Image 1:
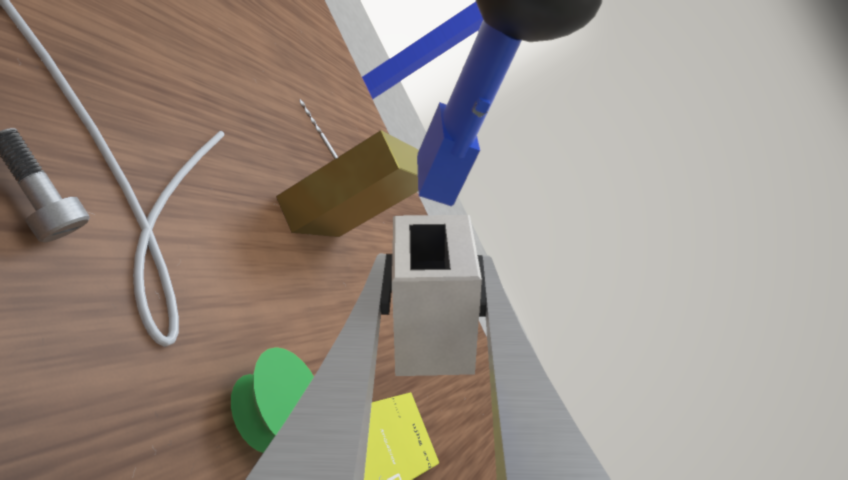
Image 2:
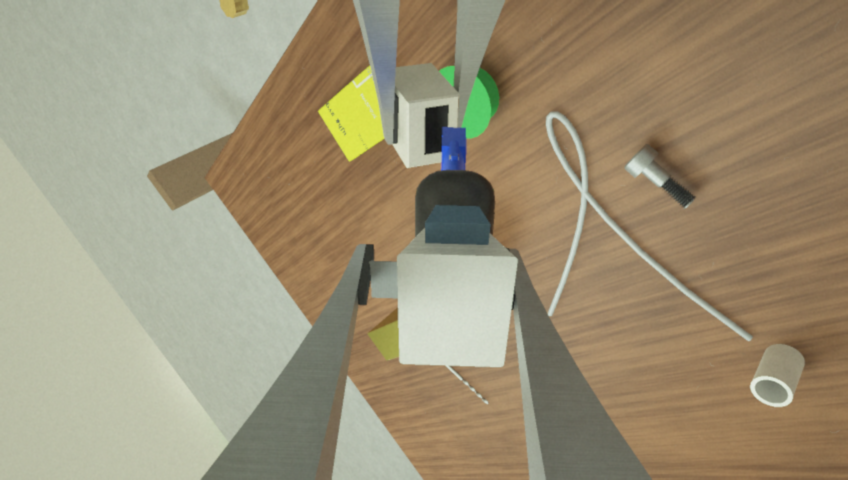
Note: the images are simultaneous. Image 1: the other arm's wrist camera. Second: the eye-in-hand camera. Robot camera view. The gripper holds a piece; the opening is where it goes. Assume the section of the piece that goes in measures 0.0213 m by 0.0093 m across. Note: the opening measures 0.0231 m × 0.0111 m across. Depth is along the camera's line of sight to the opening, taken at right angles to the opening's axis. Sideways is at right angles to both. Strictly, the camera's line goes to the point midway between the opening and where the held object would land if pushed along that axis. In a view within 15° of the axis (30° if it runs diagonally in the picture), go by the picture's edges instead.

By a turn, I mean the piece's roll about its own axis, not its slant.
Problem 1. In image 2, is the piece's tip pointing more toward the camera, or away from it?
away
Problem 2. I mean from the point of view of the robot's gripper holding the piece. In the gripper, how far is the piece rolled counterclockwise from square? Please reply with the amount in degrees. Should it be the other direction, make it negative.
0
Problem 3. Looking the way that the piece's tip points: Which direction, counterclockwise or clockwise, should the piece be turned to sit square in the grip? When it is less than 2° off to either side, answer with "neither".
neither
